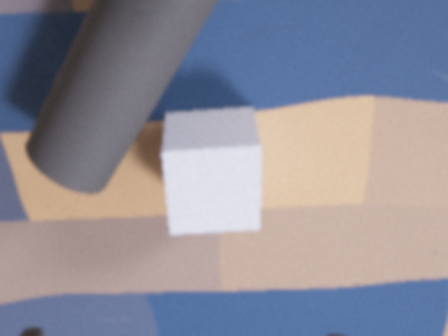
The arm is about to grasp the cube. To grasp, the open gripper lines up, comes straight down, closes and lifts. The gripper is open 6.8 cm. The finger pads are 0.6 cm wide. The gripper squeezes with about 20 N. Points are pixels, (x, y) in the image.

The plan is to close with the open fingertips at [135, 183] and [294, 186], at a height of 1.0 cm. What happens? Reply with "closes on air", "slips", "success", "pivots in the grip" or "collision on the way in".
success
